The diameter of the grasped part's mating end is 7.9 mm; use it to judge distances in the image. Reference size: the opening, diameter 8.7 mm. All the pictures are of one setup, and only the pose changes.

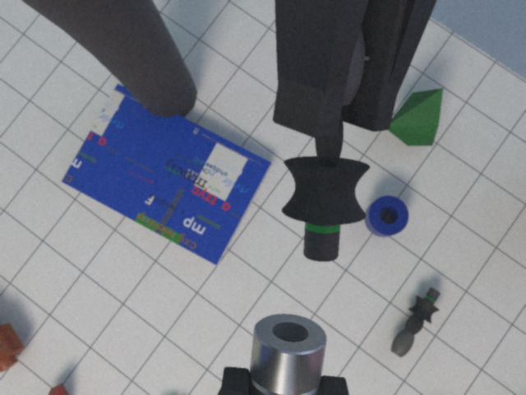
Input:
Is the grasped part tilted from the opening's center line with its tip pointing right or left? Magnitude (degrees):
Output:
4° right
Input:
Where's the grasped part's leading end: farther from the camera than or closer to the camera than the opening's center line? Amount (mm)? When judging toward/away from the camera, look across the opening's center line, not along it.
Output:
0.8 mm closer

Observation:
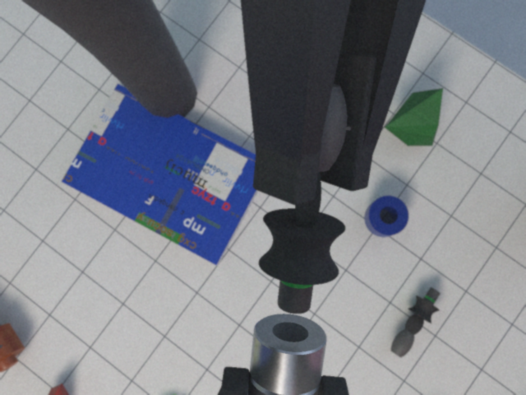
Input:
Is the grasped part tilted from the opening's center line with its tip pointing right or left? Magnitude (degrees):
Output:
0°
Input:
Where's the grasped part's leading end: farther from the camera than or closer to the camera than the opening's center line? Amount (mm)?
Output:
0.0 mm

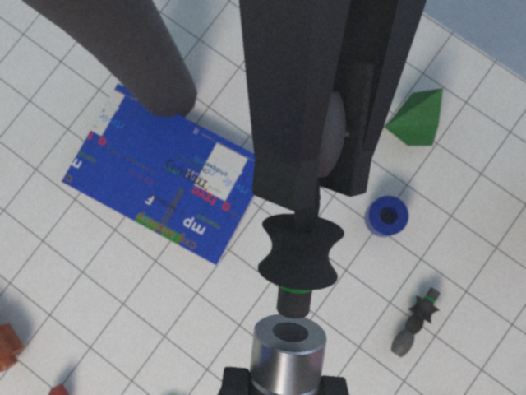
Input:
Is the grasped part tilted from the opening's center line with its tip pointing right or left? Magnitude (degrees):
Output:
0°
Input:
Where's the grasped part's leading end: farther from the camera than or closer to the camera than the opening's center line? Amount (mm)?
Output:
0.1 mm farther

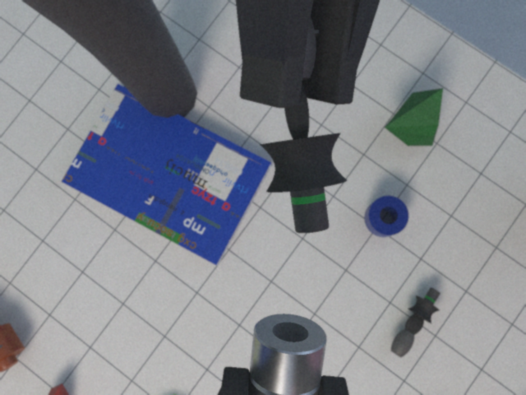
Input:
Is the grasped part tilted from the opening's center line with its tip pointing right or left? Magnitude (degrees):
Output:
15° right
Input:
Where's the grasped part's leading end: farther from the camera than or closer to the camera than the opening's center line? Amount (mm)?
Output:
2.8 mm farther

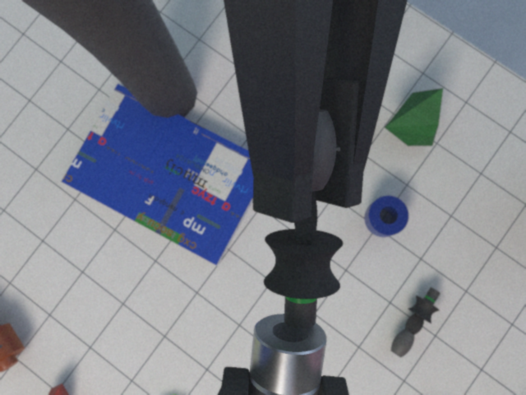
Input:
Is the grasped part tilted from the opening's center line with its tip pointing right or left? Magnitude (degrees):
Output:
4° right
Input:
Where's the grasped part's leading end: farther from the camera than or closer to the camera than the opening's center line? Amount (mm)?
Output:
4.5 mm farther

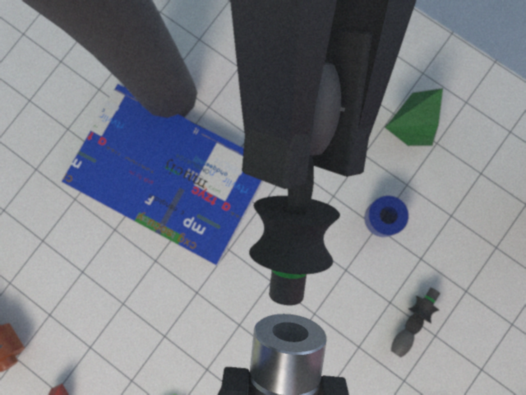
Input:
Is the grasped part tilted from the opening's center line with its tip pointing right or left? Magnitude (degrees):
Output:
0°
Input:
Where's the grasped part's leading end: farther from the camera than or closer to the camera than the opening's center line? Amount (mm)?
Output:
4.7 mm closer

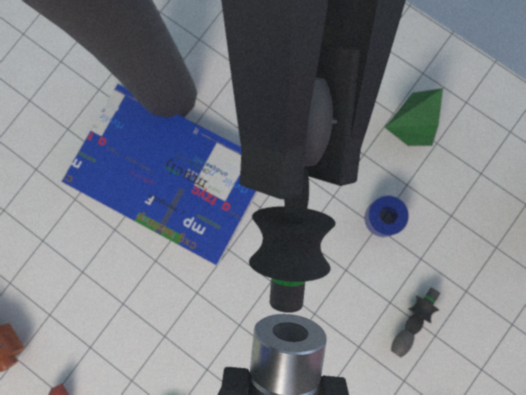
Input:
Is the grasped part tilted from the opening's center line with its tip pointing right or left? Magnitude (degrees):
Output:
2° right
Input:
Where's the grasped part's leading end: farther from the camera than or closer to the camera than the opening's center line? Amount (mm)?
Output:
2.0 mm closer

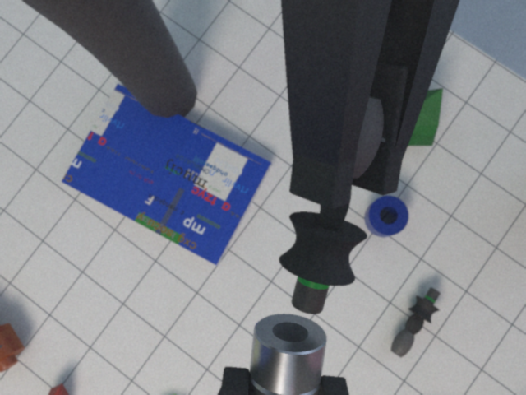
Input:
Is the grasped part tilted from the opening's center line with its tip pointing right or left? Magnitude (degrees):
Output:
7° left
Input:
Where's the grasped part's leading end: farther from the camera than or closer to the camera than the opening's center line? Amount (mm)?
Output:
3.7 mm farther
